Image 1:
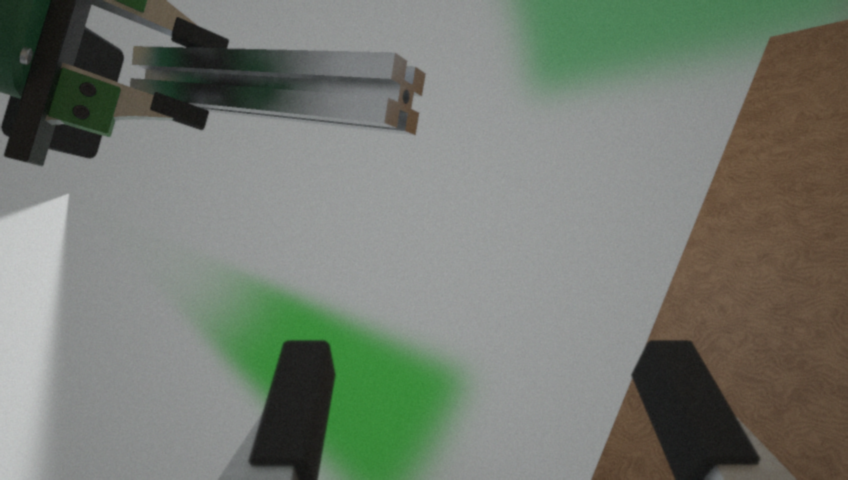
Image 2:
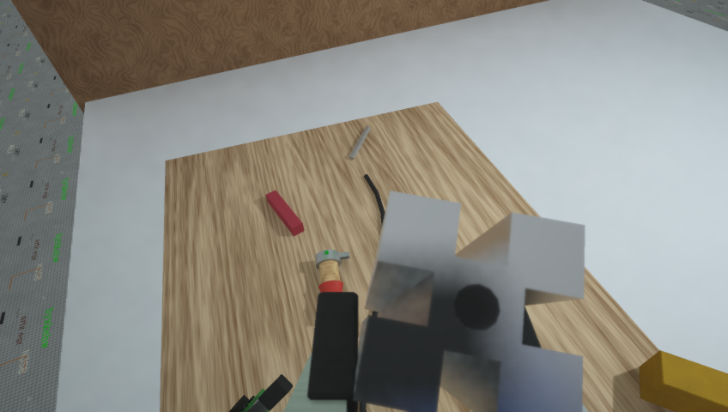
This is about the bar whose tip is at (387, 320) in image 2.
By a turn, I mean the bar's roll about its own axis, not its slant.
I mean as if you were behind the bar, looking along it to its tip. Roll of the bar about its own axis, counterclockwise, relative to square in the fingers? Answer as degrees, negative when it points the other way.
-11

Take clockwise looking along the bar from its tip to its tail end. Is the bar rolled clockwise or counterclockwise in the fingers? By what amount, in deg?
Counterclockwise, 11°

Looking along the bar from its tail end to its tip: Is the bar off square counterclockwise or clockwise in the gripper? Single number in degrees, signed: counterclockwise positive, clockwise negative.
-11
